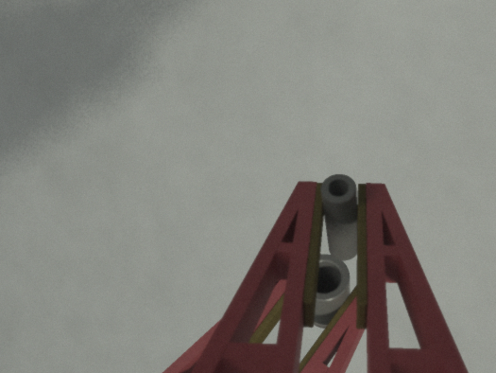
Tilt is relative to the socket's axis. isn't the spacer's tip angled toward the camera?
yes

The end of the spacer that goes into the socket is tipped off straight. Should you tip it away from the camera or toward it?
away

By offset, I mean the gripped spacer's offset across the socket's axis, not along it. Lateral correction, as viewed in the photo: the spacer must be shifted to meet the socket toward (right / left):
Left

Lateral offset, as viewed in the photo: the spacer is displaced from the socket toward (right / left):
Right

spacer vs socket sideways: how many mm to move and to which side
6.0 mm, left
